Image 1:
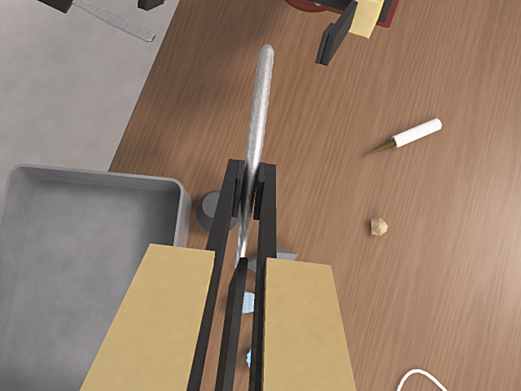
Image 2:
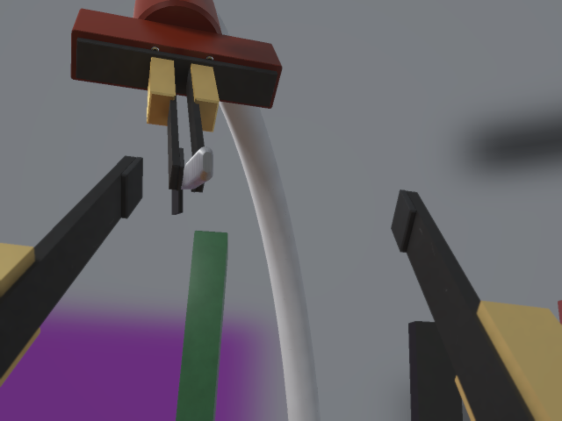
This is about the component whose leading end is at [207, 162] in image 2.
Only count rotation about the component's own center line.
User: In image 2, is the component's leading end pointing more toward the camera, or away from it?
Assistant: Toward

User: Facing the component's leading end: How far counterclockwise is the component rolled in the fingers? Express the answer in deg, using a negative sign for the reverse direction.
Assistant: 5
